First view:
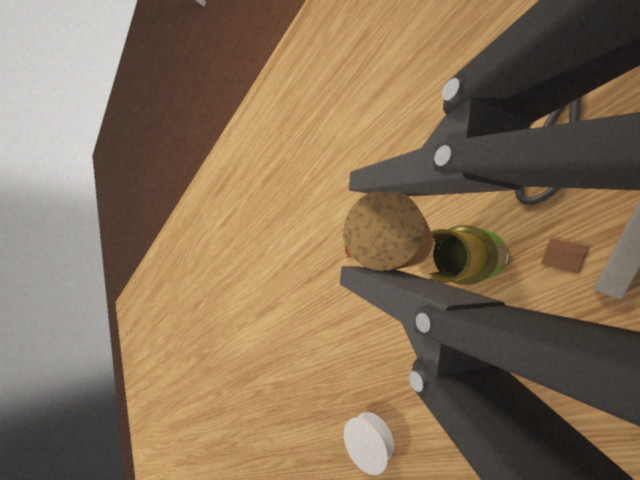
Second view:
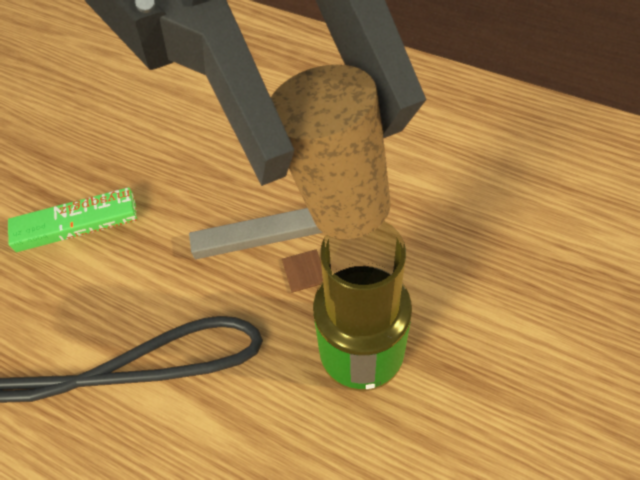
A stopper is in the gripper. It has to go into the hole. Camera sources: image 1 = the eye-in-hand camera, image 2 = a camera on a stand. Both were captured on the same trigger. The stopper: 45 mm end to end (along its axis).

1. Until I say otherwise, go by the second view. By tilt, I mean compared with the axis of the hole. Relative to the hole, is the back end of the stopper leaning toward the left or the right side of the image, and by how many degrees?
Toward the left side, 10 degrees
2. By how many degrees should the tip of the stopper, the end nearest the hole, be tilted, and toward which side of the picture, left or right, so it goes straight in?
10° to the left
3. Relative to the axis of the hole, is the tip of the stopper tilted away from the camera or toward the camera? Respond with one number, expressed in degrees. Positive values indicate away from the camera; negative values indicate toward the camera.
-7
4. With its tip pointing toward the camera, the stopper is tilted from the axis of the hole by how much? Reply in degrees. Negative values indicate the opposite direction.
7
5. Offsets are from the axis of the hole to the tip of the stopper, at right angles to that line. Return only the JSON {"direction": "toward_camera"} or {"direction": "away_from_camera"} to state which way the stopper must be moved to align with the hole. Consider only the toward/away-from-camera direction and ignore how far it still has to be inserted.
{"direction": "away_from_camera"}
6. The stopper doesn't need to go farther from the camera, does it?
Yes, it does.
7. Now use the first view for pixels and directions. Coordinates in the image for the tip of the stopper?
(406, 241)
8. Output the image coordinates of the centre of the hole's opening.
(440, 255)
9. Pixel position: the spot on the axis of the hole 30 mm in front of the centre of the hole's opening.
(422, 256)
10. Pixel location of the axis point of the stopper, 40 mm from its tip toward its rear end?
(384, 231)
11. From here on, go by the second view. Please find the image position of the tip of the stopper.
(351, 207)
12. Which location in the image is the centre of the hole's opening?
(363, 251)
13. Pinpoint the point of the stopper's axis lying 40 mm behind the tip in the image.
(324, 113)
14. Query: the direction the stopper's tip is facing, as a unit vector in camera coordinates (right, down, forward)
[0.23, 0.61, 0.76]
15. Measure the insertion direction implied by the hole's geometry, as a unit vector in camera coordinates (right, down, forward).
[0.06, 0.52, 0.85]
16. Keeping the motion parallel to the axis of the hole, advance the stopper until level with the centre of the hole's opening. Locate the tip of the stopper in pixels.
(352, 268)
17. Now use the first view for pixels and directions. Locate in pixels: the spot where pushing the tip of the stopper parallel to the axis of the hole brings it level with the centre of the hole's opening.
(434, 243)
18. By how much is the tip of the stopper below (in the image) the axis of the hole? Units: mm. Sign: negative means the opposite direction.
-7.8
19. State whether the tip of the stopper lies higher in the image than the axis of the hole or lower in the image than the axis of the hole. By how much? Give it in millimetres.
Higher, 7.8 mm
